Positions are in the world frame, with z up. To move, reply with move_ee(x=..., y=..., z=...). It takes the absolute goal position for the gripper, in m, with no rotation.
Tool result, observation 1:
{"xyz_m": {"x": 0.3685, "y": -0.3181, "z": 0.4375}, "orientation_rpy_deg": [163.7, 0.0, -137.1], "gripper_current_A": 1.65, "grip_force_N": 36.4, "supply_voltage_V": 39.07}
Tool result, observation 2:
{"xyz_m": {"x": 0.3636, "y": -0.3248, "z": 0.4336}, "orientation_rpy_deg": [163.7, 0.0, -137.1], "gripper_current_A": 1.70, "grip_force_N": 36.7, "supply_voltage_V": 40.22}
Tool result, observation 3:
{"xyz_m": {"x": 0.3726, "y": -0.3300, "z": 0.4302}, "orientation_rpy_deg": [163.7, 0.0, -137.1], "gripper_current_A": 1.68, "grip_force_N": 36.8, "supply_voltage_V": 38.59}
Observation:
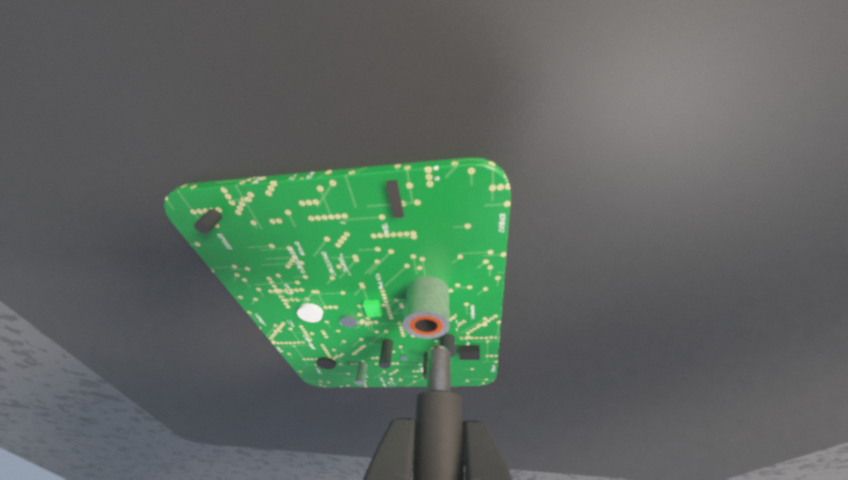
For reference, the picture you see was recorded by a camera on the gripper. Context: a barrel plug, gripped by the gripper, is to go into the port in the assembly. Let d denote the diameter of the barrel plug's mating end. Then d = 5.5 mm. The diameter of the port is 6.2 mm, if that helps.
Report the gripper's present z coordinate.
0.4302

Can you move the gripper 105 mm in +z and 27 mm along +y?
move_ee(x=0.3726, y=-0.3030, z=0.5352)

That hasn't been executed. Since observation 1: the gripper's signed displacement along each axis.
{"x": 0.0041, "y": -0.0119, "z": -0.0073}
